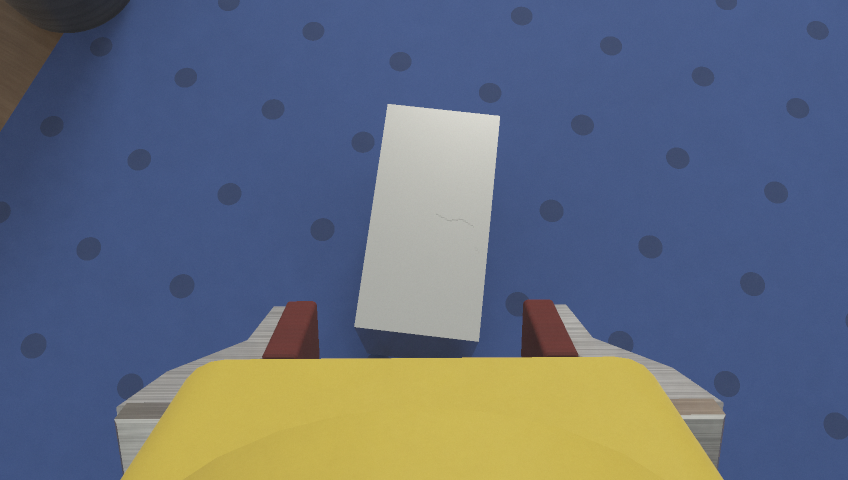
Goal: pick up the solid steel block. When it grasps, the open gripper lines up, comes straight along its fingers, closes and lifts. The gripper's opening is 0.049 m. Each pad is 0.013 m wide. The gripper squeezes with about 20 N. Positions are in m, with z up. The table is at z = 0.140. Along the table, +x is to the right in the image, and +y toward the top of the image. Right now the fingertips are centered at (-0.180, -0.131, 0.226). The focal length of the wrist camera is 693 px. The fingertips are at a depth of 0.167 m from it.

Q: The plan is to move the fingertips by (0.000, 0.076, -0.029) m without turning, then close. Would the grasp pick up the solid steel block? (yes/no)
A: no

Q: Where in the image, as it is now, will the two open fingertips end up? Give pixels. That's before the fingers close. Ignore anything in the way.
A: (343, 106) and (499, 105)

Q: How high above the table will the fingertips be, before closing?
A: 0.057 m

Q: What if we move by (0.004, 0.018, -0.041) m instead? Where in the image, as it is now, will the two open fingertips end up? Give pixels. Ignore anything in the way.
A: (353, 295) and (513, 294)

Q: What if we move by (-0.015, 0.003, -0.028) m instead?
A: (280, 337) and (455, 336)

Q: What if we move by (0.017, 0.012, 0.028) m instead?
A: (385, 250) and (619, 248)

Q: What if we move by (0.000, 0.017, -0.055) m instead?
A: (344, 309) and (496, 308)
